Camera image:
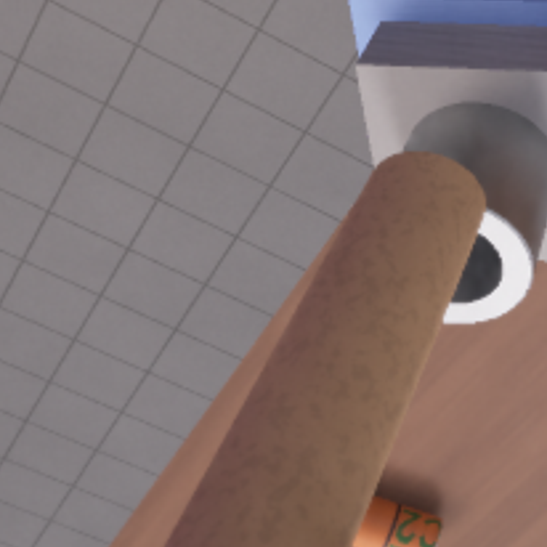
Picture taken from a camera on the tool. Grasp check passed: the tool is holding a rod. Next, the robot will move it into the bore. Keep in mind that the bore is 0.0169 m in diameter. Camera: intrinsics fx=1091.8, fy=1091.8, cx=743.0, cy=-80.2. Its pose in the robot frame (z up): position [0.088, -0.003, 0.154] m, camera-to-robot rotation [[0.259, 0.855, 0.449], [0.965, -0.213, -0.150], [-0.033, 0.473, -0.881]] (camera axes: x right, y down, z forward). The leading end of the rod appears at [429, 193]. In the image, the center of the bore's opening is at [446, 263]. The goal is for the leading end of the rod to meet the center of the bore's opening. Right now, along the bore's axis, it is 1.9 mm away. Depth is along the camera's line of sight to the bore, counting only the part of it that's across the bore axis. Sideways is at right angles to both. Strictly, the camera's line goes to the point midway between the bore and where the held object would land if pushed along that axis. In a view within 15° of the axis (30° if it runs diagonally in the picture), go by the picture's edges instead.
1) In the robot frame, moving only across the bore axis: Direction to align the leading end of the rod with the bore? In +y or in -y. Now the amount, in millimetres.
4.1 mm -y
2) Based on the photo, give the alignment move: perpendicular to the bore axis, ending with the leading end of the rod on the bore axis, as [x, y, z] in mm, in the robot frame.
[14.9, -4.1, 0.0]
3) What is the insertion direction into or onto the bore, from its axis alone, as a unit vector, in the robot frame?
[0.00, 0.00, -1.00]
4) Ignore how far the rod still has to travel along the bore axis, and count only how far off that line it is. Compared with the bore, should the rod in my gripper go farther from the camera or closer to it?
It should go farther from the camera.
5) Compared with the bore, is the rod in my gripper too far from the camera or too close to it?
It's too close to the camera.
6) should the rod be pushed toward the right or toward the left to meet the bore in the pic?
toward the right
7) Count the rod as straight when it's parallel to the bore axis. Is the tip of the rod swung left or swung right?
It's swung right.
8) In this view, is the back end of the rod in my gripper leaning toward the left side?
Yes
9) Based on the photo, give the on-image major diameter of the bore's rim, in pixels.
115
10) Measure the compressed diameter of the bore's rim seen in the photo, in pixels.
81
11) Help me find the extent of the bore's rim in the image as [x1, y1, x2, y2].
[389, 221, 503, 304]
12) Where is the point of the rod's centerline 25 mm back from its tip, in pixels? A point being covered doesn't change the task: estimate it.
[361, 337]
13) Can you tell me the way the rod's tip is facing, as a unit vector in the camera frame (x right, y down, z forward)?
[0.07, -0.47, 0.88]
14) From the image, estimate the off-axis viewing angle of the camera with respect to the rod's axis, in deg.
46
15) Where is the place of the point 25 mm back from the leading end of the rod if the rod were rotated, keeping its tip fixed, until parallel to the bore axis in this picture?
[369, 338]
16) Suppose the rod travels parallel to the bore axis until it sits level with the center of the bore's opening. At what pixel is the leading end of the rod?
[433, 183]
